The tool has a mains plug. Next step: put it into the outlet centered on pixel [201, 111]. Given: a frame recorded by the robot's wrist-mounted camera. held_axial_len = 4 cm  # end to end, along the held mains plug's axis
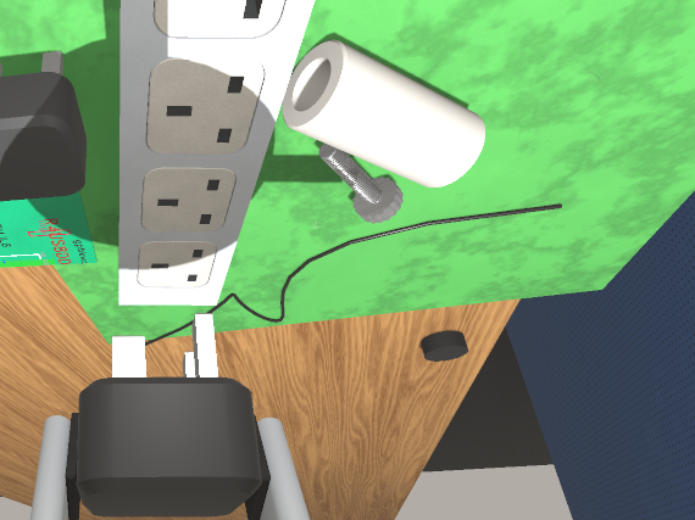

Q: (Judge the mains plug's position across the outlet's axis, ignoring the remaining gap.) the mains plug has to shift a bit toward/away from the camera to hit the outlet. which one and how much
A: away, 11 mm

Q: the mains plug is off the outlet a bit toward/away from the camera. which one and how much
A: toward, 11 mm

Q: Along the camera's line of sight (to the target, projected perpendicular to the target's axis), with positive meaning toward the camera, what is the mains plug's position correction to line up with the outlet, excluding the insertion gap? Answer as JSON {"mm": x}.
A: {"mm": -11}

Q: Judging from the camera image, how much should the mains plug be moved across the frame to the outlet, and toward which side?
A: 16 mm toward the right

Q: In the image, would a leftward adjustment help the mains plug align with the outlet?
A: No

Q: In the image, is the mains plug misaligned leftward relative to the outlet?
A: Yes
